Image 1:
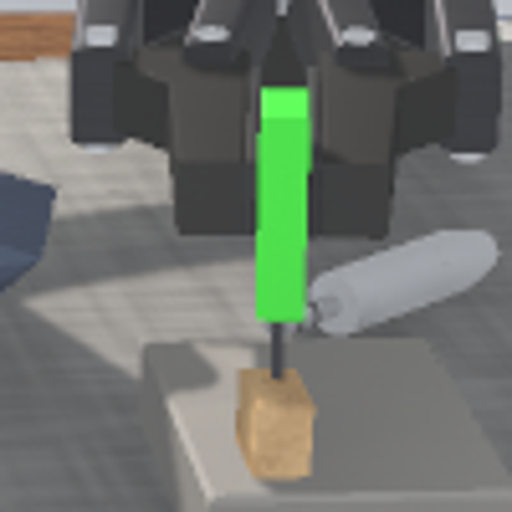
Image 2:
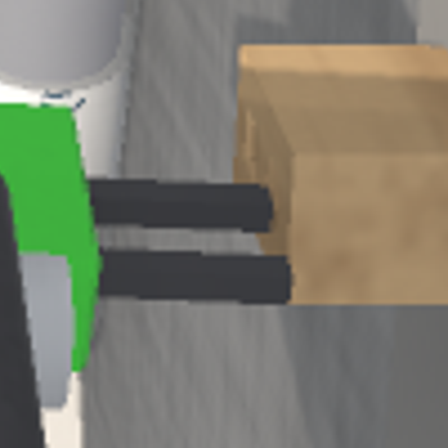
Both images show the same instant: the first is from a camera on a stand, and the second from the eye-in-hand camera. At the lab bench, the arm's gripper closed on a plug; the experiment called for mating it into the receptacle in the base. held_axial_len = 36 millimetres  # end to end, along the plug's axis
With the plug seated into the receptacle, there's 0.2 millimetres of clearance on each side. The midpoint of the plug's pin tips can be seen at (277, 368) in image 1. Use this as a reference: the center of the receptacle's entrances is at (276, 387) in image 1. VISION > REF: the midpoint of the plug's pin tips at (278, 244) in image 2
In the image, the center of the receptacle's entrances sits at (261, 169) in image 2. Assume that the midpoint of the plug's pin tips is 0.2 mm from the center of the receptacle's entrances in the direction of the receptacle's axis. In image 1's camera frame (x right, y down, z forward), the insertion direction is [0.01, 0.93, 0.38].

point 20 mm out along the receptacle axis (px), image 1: (285, 241)
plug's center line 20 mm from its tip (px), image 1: (281, 225)
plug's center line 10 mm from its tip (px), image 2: (57, 234)
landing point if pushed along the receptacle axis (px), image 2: (283, 244)
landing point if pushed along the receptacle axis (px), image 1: (277, 370)
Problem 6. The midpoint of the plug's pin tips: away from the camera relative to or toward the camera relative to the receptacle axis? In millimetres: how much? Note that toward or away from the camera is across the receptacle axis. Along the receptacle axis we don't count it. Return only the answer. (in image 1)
5.4 mm away
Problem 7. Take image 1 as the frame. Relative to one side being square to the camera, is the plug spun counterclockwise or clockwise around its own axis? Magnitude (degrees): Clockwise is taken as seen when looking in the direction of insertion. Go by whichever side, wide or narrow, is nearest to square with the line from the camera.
Hard to tell from this view: probably between 9.0° clockwise and 37.0° counterclockwise. A closer look or another angle would help.
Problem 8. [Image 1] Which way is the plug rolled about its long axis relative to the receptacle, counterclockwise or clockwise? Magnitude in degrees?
11.3° clockwise
